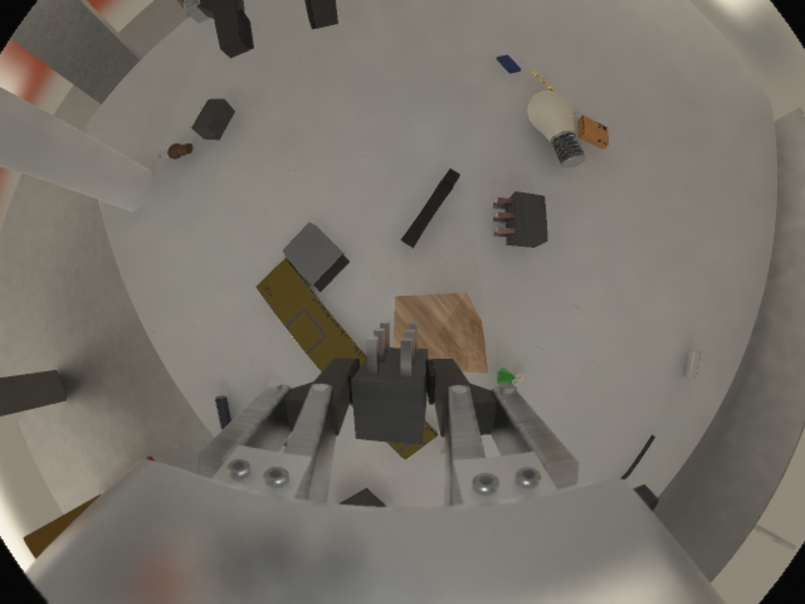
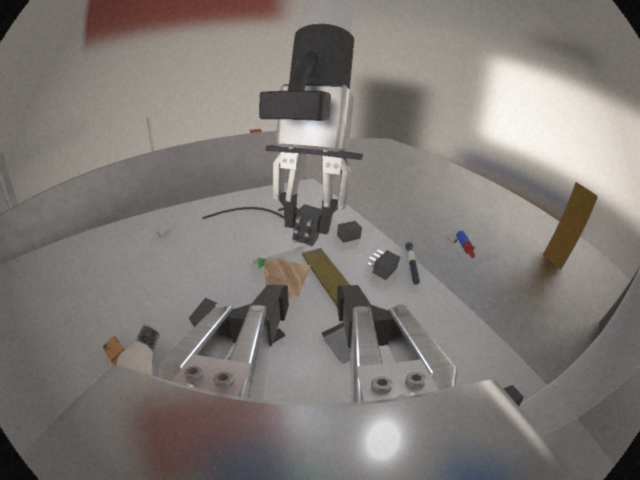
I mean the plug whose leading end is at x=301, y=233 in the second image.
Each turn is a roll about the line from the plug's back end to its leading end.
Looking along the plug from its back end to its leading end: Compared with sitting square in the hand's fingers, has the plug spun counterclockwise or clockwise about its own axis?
counterclockwise

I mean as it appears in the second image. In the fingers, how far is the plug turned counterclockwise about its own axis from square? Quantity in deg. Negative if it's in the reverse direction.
-7

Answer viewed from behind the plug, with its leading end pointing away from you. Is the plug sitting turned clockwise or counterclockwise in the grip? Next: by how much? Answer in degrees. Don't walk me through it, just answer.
counterclockwise, 7 deg

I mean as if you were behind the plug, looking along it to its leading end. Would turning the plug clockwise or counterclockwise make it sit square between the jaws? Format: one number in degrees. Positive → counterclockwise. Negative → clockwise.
-7
